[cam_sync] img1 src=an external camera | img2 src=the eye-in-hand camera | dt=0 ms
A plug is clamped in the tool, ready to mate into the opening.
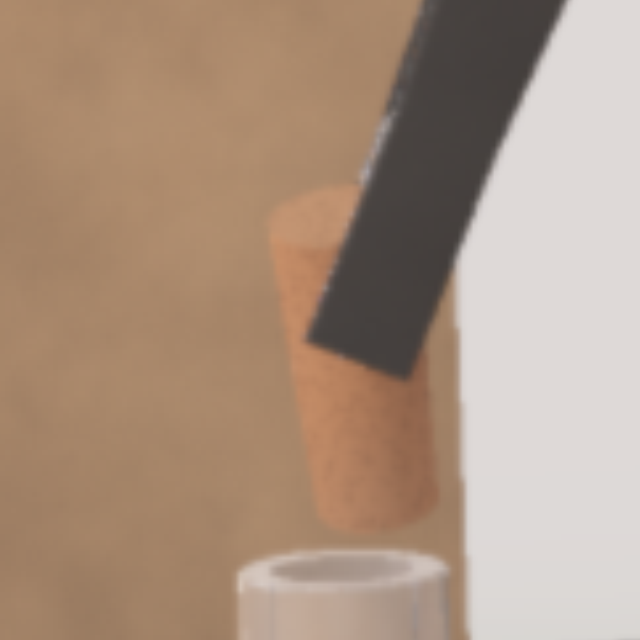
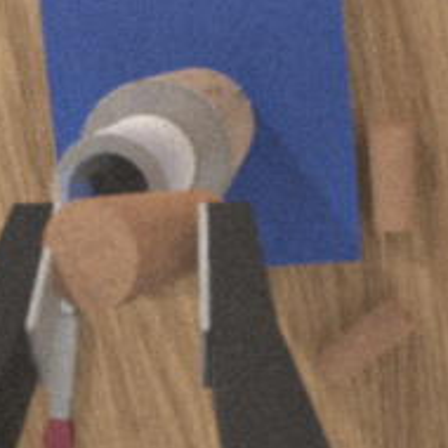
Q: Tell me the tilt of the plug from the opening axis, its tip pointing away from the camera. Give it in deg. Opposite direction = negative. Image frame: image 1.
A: 19
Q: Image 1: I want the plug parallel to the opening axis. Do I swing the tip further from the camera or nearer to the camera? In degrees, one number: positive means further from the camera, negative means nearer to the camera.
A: -19
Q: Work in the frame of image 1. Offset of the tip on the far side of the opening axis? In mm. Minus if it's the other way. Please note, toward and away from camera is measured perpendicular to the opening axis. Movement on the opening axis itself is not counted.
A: 16.7
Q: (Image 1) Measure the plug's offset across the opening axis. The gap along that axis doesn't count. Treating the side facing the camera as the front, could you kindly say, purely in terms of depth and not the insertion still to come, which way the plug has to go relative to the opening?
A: Toward the front
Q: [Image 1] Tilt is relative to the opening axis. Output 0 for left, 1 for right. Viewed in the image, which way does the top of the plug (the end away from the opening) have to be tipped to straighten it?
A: 1
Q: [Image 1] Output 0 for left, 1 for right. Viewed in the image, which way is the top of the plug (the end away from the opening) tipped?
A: 0
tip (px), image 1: (377, 502)
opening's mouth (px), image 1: (342, 568)
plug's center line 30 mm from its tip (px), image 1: (344, 247)
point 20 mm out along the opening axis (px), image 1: (335, 373)
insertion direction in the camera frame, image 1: [0.04, 1.00, 0.04]
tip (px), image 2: (199, 227)
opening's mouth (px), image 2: (108, 194)
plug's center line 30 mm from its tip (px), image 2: (102, 252)
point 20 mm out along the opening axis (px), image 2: (76, 219)
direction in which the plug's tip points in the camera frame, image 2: [0.44, -0.06, 0.90]
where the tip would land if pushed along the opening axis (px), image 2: (202, 222)
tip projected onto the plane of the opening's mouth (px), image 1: (379, 537)
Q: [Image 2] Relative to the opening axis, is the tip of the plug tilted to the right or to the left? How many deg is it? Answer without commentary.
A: right, 18°
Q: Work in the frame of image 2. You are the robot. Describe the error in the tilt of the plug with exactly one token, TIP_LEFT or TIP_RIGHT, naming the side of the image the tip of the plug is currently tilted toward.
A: TIP_RIGHT
